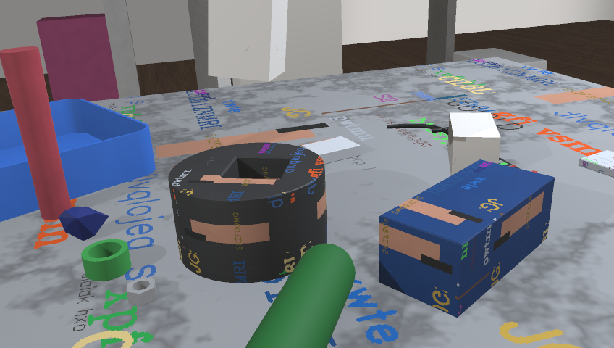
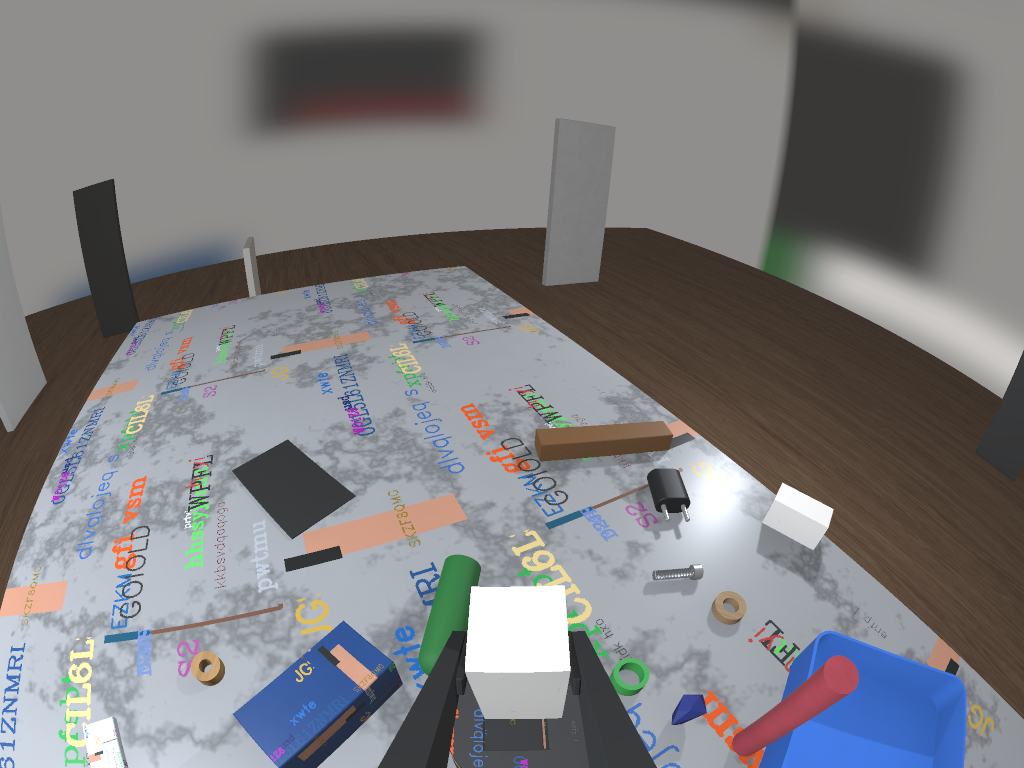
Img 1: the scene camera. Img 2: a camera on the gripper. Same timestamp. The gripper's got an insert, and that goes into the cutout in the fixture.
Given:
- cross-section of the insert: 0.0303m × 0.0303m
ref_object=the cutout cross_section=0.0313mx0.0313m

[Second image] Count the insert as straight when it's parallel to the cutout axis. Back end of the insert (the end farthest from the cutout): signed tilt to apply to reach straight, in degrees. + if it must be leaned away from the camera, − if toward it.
3.7°
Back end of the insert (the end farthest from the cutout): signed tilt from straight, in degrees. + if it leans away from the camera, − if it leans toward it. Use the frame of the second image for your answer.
-3.7°
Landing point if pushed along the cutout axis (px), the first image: [256, 167]
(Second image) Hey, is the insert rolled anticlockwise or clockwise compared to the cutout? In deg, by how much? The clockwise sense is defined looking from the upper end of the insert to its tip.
2.3° clockwise
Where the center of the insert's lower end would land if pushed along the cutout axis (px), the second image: [516, 718]
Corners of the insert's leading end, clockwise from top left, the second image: [487, 653], [558, 652], [561, 718], [484, 718]
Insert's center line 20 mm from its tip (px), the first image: [248, 32]
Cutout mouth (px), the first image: [256, 166]
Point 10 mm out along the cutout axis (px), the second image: [517, 715]
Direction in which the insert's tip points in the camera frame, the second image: [0.03, 0.83, 0.55]
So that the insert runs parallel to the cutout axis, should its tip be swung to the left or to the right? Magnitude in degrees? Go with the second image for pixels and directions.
5.0° left
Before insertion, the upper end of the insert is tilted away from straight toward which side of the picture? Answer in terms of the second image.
Left
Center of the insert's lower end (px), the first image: [248, 73]
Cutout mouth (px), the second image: [516, 721]
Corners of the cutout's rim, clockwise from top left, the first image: [237, 156], [291, 157], [279, 178], [219, 177]
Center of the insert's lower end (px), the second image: [523, 685]
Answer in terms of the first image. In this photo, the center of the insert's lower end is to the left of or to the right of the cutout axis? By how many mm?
0 mm
